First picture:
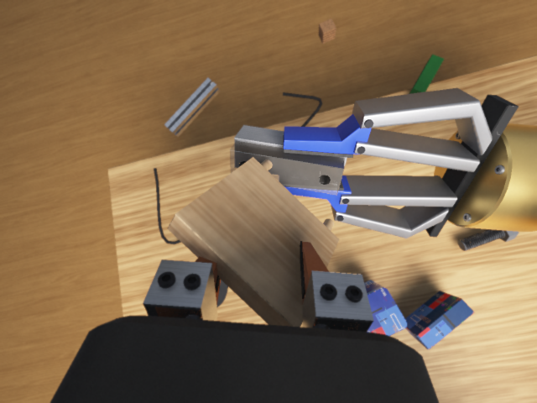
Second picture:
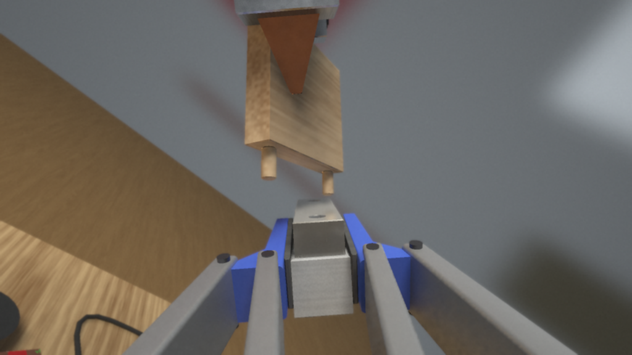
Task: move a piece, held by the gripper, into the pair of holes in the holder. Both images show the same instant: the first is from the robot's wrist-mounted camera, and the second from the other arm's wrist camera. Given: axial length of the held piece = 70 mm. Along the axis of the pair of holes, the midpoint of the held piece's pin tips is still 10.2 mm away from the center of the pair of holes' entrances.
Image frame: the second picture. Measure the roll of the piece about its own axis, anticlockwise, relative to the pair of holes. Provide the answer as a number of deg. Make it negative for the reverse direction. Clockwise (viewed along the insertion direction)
-30
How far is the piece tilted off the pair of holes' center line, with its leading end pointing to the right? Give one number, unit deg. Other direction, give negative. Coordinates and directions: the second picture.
-3
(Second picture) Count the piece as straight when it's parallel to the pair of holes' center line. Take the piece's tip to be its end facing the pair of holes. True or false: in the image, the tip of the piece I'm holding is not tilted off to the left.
False
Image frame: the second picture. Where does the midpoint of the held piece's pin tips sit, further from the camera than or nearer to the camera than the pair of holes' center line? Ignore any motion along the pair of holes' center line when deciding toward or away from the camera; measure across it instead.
nearer
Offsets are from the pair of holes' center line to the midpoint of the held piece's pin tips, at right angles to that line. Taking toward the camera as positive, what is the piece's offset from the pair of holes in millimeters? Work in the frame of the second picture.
11.1 mm
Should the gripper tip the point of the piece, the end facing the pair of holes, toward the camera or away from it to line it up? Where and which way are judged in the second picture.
Away from it
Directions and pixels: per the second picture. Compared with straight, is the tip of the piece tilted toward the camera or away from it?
The tip is tilted 15° toward the camera.
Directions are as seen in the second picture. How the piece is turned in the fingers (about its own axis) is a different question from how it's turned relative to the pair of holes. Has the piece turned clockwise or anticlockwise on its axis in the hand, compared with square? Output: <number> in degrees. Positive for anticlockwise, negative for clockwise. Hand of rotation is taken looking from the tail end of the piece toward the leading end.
-31
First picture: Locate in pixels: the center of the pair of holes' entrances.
(283, 173)
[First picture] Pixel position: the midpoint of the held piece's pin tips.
(298, 193)
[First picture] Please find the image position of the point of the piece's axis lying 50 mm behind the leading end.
(255, 246)
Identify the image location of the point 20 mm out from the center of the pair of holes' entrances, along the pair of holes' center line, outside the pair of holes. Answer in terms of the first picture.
(277, 192)
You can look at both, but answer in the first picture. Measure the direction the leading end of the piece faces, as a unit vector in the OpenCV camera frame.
[0.46, -0.49, 0.75]
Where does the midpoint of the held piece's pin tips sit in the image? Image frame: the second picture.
(302, 188)
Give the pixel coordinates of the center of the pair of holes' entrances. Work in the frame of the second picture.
(315, 207)
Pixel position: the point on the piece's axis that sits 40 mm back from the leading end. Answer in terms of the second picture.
(301, 101)
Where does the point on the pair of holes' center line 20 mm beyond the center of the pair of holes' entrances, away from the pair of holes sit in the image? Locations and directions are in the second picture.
(312, 164)
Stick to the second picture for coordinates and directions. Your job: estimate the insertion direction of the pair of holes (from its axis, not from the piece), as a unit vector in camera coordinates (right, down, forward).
[0.06, 1.00, 0.06]
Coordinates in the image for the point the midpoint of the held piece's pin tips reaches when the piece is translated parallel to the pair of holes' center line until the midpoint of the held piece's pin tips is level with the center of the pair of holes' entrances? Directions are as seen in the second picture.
(304, 211)
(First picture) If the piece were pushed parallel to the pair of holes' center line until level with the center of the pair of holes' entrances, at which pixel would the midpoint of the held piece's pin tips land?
(301, 183)
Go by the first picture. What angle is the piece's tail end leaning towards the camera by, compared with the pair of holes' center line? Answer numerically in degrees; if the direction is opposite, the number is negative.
+1
